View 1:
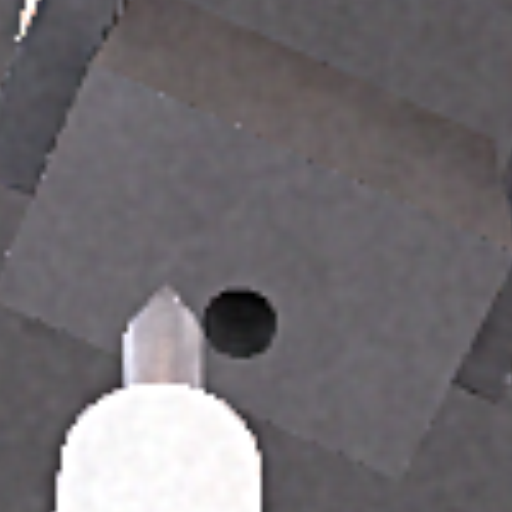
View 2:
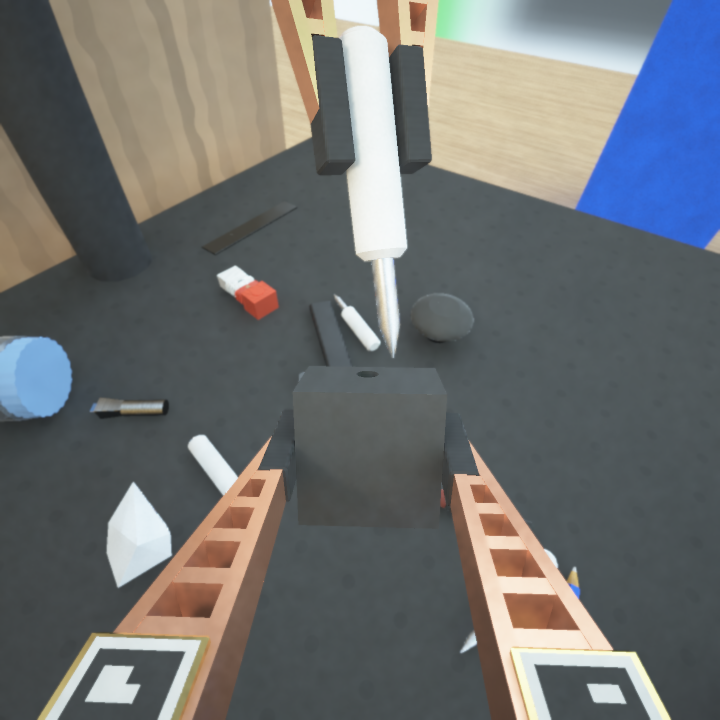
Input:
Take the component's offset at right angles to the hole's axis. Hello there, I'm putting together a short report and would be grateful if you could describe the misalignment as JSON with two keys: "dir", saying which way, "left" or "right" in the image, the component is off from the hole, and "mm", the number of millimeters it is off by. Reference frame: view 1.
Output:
{"dir": "left", "mm": 6}
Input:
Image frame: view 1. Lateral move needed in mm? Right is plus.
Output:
6 mm
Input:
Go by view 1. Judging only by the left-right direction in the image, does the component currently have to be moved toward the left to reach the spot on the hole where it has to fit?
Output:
No
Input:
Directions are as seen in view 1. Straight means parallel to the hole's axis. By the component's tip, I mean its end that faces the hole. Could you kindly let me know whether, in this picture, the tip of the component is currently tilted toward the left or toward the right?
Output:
The tip is tilted toward the left.
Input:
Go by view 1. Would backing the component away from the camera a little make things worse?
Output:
No
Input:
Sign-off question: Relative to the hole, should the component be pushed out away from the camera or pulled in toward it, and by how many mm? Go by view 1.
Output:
Out away from the camera, 3 mm
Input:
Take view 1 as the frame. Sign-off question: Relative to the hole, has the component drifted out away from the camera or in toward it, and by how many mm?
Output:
In toward the camera, 3 mm
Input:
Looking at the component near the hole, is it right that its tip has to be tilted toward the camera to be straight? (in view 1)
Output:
No
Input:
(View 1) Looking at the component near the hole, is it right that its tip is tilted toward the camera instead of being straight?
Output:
Yes
